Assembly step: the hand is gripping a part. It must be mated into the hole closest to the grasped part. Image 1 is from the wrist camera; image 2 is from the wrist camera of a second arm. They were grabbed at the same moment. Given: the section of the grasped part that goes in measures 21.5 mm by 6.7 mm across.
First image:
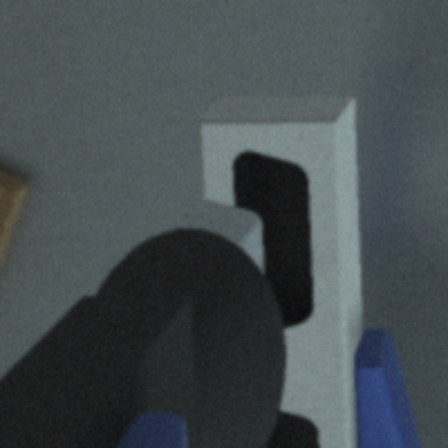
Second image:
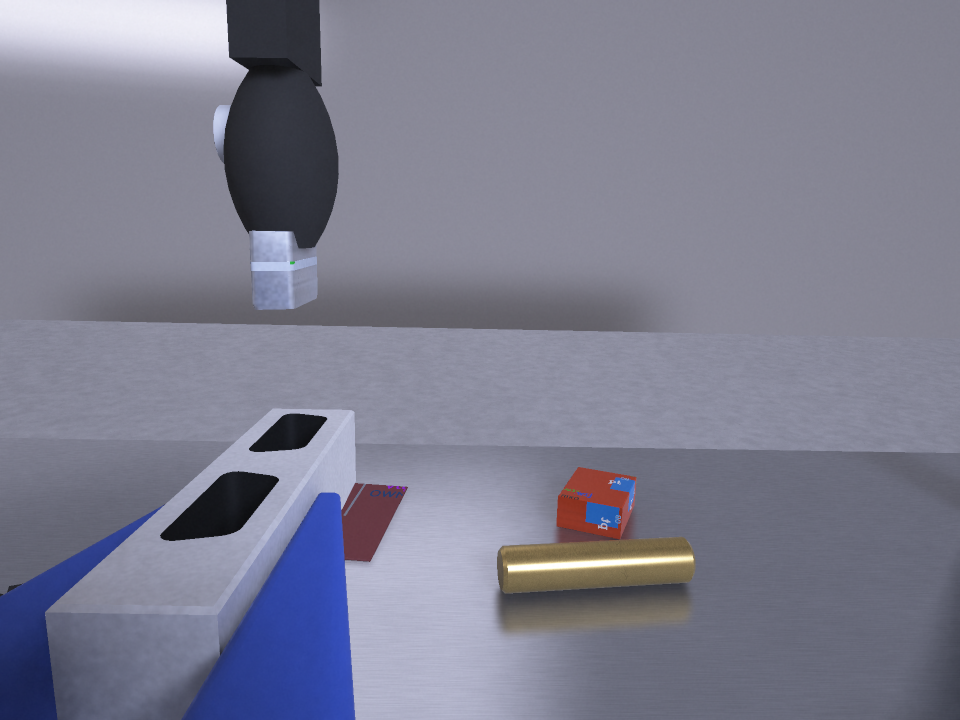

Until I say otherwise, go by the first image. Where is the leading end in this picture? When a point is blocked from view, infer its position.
(235, 290)
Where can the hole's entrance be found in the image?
(273, 244)
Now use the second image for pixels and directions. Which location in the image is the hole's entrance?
(292, 431)
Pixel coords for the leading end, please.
(289, 302)
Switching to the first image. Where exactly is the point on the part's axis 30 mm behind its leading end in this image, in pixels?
(171, 386)
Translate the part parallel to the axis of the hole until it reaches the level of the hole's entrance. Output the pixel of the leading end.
(273, 235)
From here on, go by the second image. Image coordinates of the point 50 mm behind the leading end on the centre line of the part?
(277, 7)
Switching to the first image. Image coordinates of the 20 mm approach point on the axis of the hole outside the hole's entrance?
(243, 290)
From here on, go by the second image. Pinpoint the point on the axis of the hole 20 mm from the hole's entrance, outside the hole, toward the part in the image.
(288, 325)
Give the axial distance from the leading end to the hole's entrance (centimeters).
2.4 cm
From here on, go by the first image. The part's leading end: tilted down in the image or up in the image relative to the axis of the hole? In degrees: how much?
up, 0.1°
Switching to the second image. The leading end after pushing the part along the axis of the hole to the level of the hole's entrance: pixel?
(293, 429)
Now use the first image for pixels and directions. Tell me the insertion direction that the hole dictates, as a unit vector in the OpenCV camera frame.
[-0.02, -0.19, 0.98]
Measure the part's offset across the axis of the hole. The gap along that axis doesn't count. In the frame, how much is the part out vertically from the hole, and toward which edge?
1 mm, toward the top edge
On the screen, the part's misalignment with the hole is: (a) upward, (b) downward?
(a) upward
